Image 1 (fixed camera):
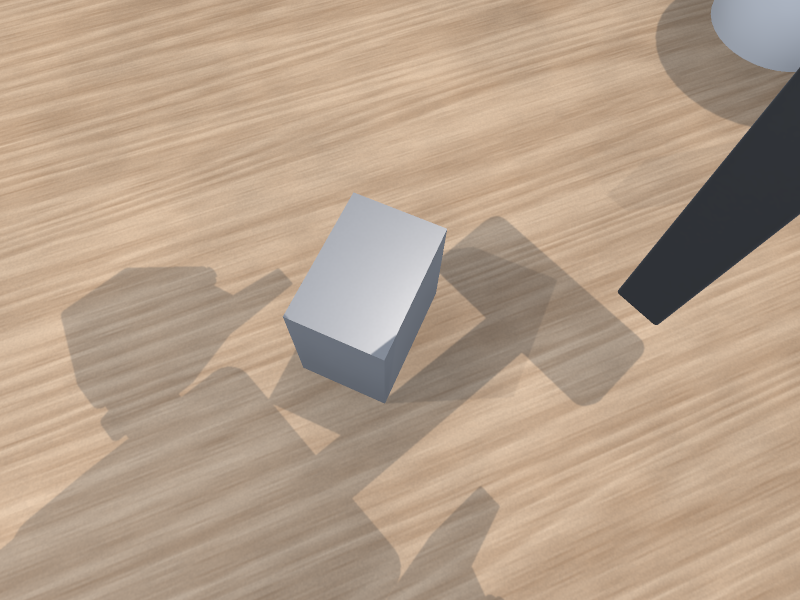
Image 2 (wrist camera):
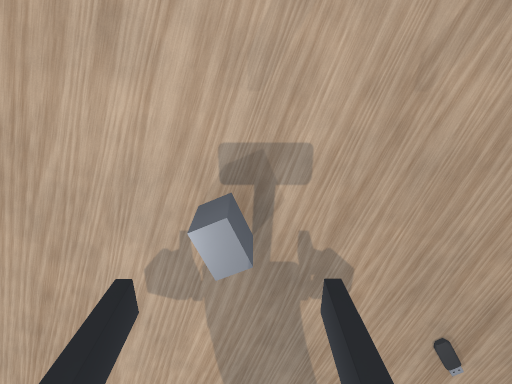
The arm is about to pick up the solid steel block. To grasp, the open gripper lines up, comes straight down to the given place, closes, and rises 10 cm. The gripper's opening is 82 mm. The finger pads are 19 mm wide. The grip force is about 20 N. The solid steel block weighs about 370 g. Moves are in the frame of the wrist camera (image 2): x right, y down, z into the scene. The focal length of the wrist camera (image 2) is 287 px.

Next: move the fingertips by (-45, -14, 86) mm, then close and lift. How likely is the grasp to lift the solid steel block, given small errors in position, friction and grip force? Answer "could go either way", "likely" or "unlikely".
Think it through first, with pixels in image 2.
Open fingertips: (124, 234) and (234, 234)
Their height above the table: 16 mm
Way in: a finger hits the solid steel block at (239, 242).
Answer: unlikely
